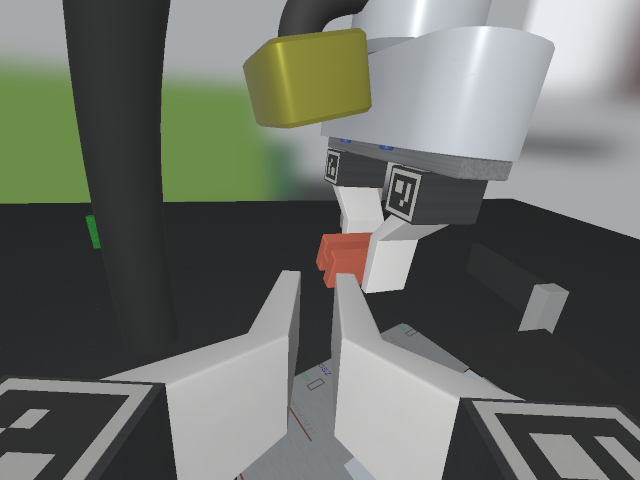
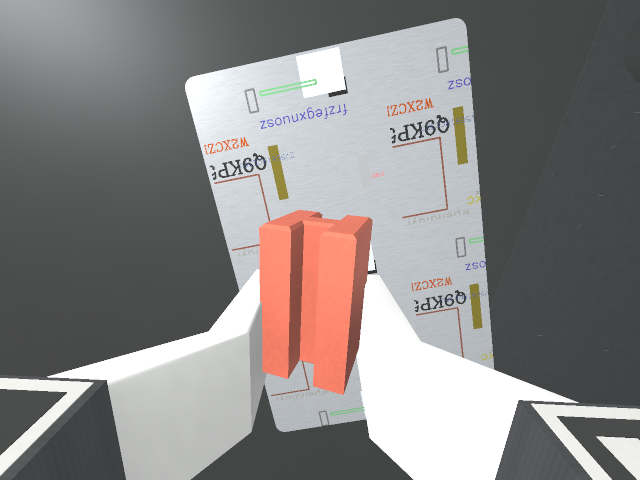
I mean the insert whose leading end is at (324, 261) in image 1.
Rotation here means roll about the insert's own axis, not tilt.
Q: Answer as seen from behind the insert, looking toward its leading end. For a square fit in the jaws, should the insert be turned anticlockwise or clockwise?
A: clockwise

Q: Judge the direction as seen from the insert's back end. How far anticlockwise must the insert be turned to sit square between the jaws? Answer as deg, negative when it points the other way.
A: -17

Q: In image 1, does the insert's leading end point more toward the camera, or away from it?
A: toward

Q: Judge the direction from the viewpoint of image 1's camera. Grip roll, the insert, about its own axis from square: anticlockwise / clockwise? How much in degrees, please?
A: clockwise, 17 degrees
